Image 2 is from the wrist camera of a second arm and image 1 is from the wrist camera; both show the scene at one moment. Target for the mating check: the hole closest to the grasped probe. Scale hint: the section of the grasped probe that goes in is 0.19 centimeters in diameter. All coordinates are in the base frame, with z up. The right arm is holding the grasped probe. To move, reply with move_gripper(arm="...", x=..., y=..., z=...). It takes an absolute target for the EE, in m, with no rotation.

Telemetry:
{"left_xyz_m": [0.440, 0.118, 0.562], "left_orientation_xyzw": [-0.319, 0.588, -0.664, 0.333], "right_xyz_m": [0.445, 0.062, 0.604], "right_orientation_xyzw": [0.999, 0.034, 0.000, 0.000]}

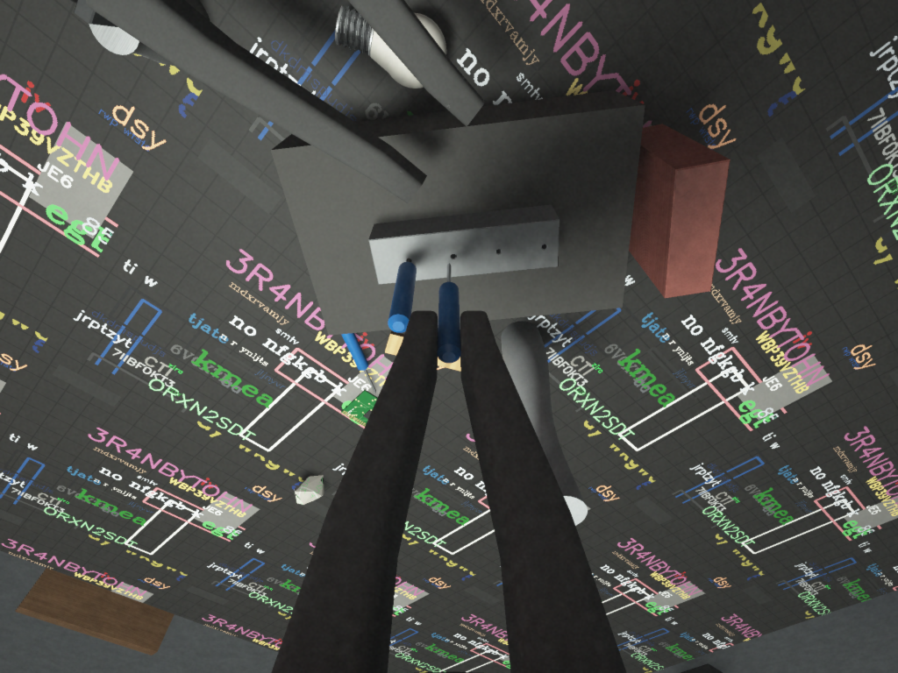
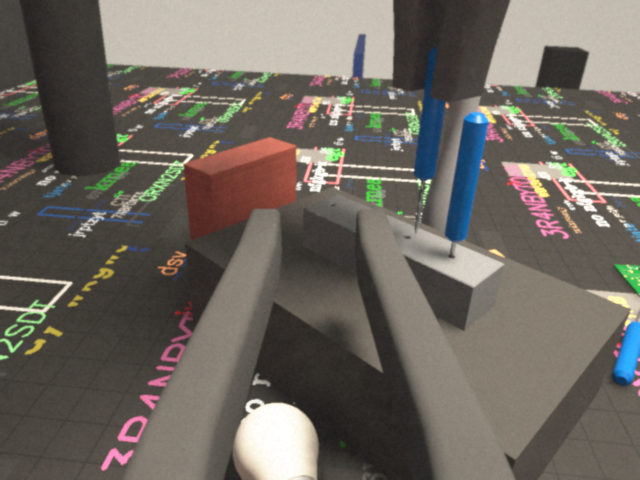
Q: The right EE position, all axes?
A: [0.445, 0.062, 0.604]
